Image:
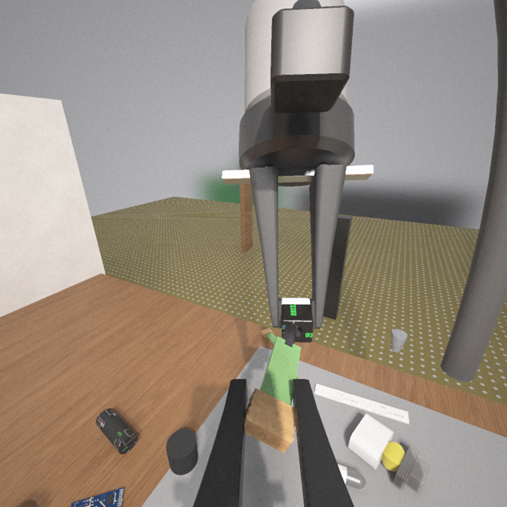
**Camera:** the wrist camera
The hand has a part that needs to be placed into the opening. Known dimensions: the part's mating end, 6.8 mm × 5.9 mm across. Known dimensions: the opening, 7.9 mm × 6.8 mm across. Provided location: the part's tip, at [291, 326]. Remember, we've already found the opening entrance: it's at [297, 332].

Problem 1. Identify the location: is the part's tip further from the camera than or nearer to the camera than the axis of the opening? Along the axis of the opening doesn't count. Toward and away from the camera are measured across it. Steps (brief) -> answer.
Tip at [291, 326], opening at [297, 332]
Gap along the axis ≈ 6.4 mm
Pushed straight in, it lands at [291, 319]
Its miss has a component of 13.0 px nearer to the camera
Scale that way ≈ 1.29 px/mm
Offset = 13.0 / 1.29 = 10.1 mm
Answer: Nearer
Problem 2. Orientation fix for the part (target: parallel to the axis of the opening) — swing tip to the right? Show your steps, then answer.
Tip at [291, 326]
50 mm back along its center line: [273, 402]
If it were straight, that would be at [297, 412]
The difference has a component of 22.7 px to the left
At about 2.5 px/mm, that's 22.7 / 2.5 = 9.1 mm
Its rear end leans asin(9.1 / 50) = 10° that way, so its tip points to the right
Answer: No
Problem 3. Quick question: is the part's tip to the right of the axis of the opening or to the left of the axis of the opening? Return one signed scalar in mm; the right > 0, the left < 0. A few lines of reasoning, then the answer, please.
Tip at [291, 326], opening at [297, 332]
Gap along the axis ≈ 6.4 mm
Pushed straight in, it lands at [291, 319]
Its miss has a component of 4.9 px to the left
Scale that way ≈ 1.7 px/mm
Offset = 4.9 / 1.7 = 2.9 mm
Answer: -2.9
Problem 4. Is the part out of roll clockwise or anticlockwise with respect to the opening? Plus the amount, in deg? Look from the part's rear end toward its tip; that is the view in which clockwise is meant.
Unclear from this view: somewhere between 31° clockwise and 3° clockwise. A closer look or another angle would help.
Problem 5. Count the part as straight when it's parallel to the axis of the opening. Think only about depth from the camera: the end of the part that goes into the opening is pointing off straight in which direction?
Away from the camera
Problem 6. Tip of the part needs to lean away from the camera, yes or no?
No
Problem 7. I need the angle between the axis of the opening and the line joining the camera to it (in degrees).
43
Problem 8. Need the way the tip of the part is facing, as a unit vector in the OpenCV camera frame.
[0.28, -0.38, 0.88]
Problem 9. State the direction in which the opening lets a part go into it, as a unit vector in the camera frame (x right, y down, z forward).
[0.09, -0.46, 0.88]
